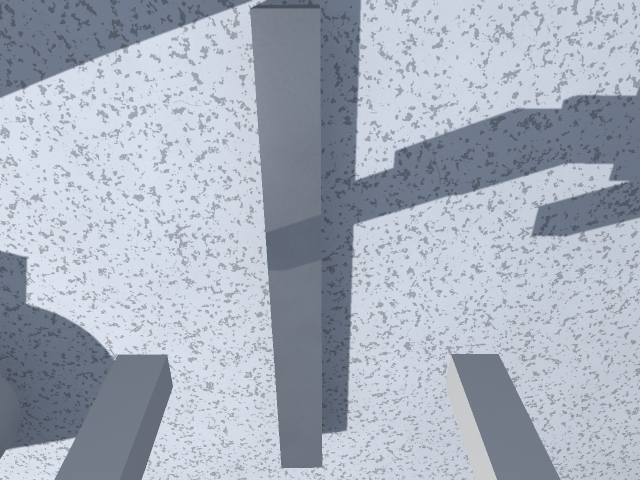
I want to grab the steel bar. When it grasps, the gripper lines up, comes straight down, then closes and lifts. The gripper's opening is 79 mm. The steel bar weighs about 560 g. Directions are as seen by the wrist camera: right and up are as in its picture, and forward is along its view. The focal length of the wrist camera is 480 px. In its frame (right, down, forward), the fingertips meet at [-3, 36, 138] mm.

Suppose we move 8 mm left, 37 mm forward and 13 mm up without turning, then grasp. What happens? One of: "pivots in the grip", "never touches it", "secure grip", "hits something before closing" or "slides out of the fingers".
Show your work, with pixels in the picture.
Open fingertips: [182, 304] and [399, 304]
Their height above the table: 24 mm
Way in: clear.
Between the pads: nothing. They close 5 mm short of it.
Answer: never touches it

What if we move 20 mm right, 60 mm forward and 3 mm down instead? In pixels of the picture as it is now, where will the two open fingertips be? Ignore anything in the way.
[266, 335] and [457, 335]

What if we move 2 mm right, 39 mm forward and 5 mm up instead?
[208, 325] and [423, 325]

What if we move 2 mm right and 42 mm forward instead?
[213, 336] and [423, 336]

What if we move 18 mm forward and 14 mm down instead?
[188, 394] and [431, 394]

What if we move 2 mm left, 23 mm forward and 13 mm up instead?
[185, 308] and [421, 308]

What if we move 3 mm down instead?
[171, 375] and [446, 375]

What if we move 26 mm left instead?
[82, 366] and [357, 365]
